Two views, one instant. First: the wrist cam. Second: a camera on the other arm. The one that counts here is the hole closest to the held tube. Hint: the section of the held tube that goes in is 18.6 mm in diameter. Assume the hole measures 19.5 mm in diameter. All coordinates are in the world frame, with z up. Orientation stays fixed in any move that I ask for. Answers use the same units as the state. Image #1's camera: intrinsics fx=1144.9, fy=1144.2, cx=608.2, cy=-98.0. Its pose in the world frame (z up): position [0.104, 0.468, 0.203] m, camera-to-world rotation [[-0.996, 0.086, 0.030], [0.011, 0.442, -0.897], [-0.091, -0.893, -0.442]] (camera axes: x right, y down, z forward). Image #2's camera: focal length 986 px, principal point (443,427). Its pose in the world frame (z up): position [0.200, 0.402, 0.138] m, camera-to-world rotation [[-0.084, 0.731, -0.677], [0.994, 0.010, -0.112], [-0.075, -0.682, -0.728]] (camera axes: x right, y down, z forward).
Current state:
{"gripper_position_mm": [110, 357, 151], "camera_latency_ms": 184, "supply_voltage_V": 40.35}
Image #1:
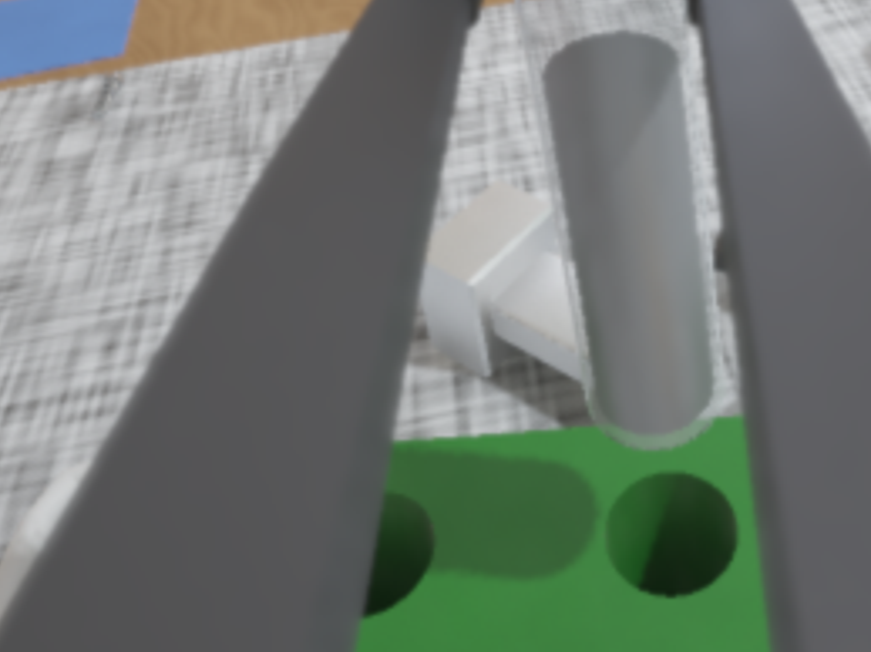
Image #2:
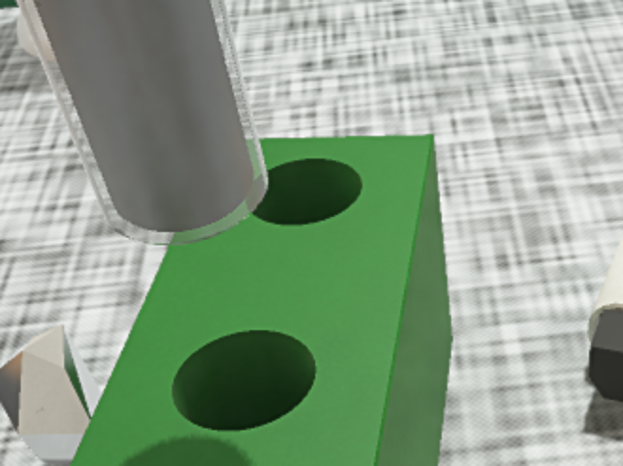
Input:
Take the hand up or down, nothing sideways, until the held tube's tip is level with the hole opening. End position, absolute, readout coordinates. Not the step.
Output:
[110, 357, 123]

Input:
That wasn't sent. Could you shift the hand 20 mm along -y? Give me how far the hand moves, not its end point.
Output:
[0, -20, 0]
